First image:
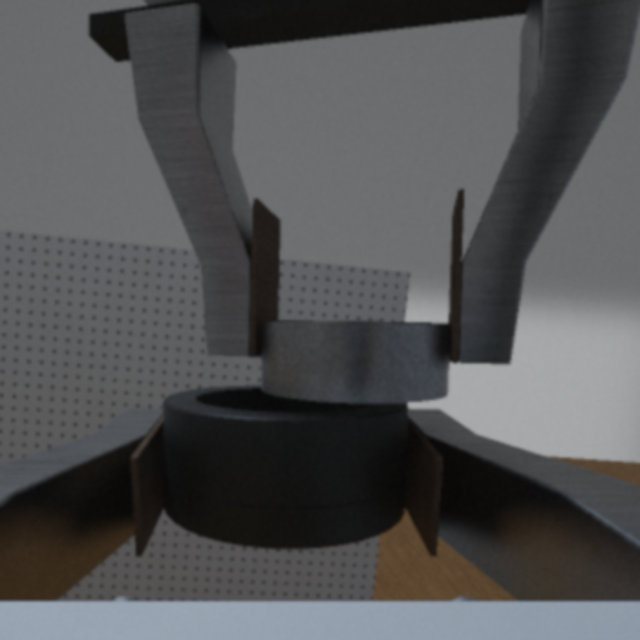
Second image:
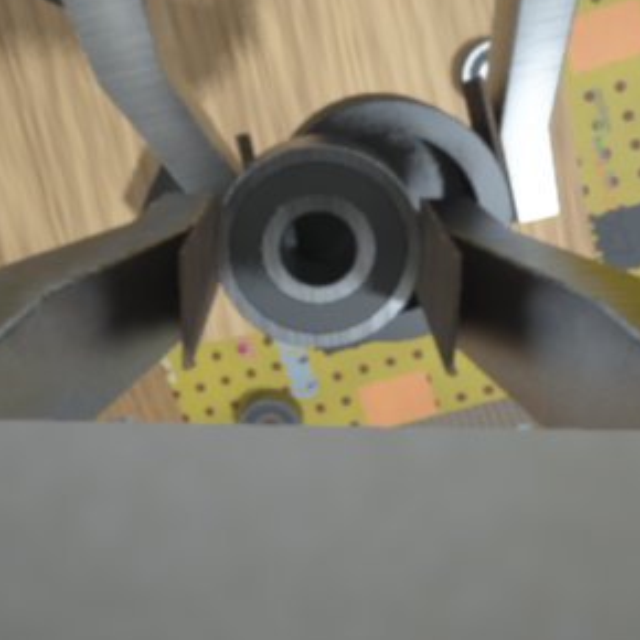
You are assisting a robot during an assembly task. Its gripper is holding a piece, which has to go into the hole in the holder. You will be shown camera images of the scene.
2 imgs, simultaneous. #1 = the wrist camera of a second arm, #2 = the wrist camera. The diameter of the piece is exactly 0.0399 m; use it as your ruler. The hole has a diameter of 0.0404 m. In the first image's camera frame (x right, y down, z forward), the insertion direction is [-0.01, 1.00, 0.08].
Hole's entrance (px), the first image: [285, 398]
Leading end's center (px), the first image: [352, 390]
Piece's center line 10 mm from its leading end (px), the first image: [354, 344]
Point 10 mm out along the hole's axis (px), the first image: [286, 353]
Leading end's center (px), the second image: [317, 228]
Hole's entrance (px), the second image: [387, 225]
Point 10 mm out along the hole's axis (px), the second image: [393, 238]
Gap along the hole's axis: 2 mm
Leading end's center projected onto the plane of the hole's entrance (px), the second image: [317, 225]
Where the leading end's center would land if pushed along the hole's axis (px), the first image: [352, 401]

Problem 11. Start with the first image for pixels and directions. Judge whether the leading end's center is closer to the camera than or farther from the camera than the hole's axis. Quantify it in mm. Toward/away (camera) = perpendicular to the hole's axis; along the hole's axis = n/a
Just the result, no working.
2 mm closer

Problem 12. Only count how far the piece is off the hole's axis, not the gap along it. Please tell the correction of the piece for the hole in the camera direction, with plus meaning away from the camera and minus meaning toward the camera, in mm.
+2 mm

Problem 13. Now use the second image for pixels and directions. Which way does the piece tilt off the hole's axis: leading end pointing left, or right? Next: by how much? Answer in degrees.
0.0°
